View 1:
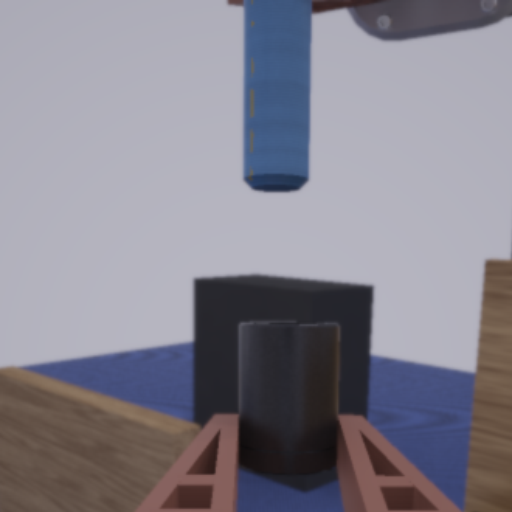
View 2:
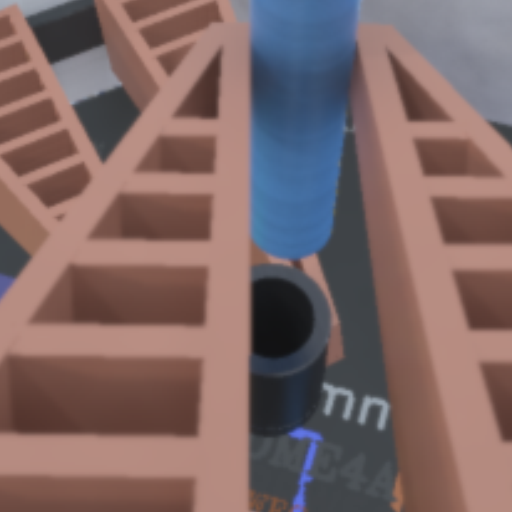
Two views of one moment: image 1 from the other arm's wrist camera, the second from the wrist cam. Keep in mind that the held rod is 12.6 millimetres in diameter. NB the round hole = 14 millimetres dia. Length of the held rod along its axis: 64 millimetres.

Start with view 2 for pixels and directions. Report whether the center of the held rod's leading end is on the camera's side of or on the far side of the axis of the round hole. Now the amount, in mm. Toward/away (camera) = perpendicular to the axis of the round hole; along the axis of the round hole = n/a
far side, 2.8 mm
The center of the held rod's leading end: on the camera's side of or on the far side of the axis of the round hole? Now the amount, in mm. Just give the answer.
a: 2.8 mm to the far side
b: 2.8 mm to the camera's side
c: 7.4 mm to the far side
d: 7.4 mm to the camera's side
a
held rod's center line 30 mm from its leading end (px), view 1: (277, 23)
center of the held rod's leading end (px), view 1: (275, 188)
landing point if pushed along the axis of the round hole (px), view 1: (274, 323)
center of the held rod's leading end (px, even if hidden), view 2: (289, 226)
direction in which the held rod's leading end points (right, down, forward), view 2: [0.00, 0.67, 0.75]
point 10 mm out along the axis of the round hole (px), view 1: (290, 271)
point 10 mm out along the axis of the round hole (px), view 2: (273, 289)
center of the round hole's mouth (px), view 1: (289, 323)
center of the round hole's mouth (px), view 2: (272, 316)
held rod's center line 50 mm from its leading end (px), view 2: (304, 14)
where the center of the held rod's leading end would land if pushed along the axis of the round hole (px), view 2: (284, 301)
